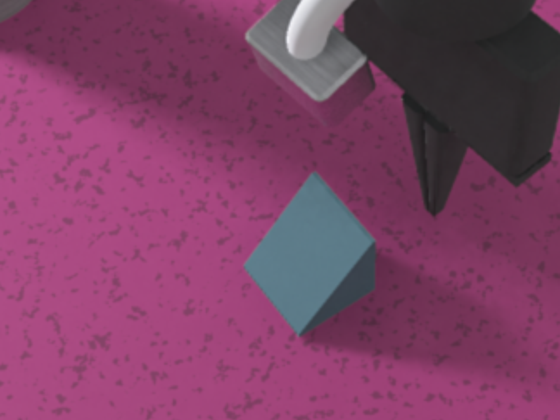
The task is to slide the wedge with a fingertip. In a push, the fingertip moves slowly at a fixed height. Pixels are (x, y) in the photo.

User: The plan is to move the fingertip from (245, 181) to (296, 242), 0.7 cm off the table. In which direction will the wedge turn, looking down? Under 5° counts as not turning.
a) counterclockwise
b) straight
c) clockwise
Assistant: b
